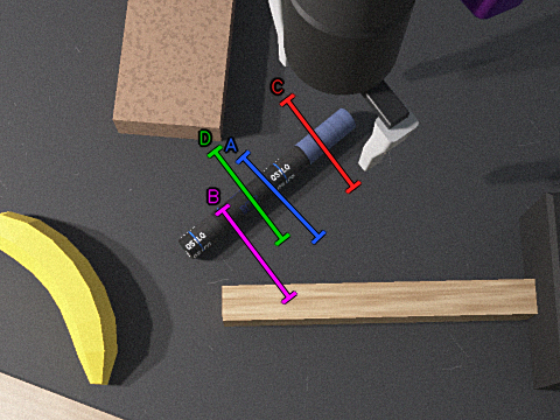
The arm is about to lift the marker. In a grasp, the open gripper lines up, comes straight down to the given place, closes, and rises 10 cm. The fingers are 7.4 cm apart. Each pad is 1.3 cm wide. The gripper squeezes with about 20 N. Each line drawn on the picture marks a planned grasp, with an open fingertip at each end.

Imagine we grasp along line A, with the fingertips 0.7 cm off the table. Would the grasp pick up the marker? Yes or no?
Yes
